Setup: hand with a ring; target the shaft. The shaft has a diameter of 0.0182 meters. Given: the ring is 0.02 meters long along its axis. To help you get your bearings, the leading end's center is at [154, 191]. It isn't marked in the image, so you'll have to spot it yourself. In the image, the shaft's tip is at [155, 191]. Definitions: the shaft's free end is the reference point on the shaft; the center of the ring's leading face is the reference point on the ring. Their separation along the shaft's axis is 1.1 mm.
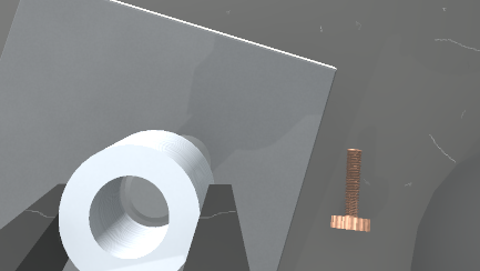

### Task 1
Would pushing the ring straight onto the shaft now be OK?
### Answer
Yes. It's lined up and straight, so push it straight on.
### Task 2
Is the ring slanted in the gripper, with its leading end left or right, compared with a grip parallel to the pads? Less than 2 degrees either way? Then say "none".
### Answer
none
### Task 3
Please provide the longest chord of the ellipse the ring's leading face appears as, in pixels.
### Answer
125 px
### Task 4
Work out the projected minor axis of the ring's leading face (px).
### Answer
120 px
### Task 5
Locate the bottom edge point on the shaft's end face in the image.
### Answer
[155, 217]
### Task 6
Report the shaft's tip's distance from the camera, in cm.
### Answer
15.0 cm
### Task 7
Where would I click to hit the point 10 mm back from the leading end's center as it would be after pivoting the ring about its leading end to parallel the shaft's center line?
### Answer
[142, 203]
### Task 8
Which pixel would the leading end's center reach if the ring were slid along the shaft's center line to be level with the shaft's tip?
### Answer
[155, 190]
